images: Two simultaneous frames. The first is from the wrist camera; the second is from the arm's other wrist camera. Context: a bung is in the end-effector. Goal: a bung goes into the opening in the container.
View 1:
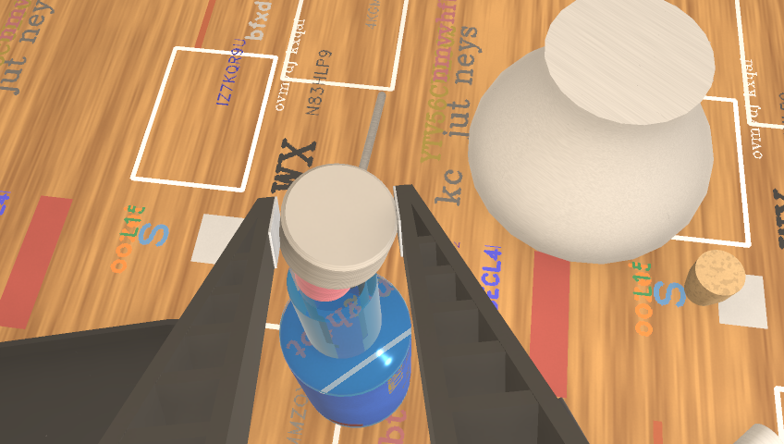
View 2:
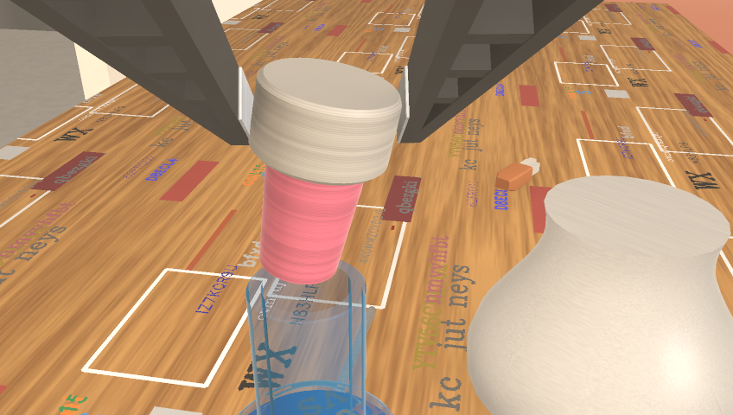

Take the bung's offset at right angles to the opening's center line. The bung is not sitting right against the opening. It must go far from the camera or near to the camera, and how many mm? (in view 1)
Far from the camera, by 0.8 mm.
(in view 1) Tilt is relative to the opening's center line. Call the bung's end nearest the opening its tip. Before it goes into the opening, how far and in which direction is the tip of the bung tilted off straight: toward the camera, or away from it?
5° away from the camera
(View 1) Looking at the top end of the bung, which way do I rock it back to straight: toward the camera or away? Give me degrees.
Away from the camera, 5°
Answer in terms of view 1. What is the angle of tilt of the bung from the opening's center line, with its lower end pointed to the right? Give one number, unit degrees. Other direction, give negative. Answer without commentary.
-11
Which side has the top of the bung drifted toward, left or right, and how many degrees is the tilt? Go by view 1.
Right, 11°
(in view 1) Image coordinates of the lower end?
[324, 273]
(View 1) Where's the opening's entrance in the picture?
[331, 278]
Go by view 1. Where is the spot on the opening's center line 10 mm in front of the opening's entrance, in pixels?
[328, 265]
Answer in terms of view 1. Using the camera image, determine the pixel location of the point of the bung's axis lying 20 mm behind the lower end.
[331, 247]
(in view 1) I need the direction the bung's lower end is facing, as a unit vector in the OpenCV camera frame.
[-0.18, 0.40, 0.90]
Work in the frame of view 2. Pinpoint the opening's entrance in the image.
[306, 285]
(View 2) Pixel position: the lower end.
[298, 260]
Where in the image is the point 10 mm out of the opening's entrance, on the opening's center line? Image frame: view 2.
[304, 247]
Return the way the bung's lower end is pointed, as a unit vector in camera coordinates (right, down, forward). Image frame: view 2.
[-0.20, 0.85, 0.48]
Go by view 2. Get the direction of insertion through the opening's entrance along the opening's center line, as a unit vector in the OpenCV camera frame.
[0.00, 0.89, 0.46]
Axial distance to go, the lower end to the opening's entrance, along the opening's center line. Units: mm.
7.4 mm
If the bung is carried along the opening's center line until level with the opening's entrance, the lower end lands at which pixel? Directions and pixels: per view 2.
[300, 288]
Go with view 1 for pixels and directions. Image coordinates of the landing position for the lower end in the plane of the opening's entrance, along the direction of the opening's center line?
[327, 282]
